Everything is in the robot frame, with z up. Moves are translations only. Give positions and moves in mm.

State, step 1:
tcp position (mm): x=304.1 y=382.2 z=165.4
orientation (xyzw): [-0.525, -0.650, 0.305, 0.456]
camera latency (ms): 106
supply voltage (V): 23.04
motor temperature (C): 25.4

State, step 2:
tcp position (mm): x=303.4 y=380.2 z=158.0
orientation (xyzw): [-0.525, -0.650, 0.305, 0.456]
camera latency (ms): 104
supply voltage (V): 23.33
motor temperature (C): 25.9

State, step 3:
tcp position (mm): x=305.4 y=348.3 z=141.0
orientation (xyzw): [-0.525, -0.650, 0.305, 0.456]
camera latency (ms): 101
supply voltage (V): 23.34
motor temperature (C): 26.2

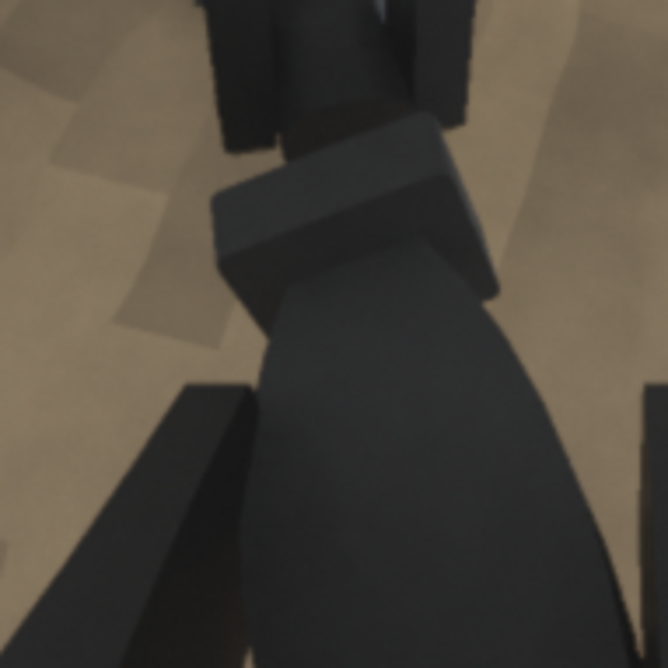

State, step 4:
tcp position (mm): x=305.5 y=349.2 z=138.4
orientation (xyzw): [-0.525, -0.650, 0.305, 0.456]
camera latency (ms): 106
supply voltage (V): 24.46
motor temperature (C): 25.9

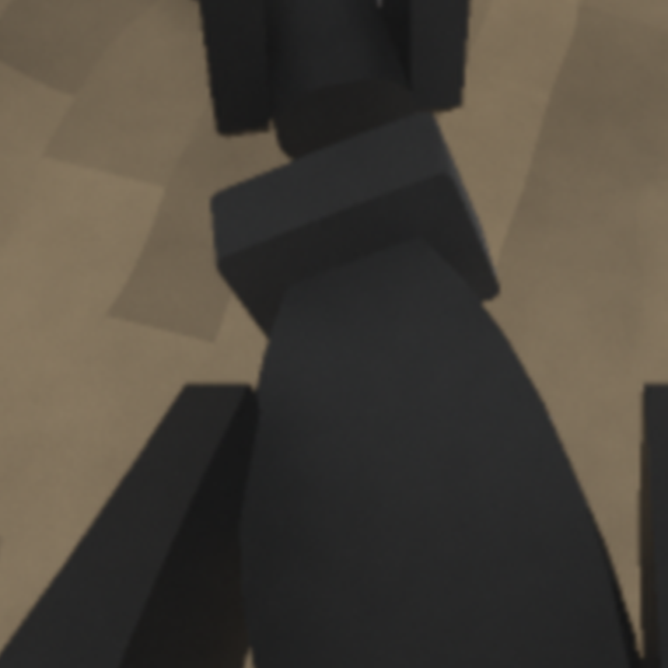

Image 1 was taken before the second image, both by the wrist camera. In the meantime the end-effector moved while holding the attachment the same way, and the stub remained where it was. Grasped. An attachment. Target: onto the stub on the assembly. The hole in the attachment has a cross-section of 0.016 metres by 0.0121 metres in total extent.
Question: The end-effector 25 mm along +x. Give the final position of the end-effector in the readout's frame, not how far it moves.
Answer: x=330.5 y=349.2 z=138.4

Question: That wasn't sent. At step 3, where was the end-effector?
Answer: x=305.4 y=348.3 z=141.0

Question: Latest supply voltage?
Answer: 24.46 V
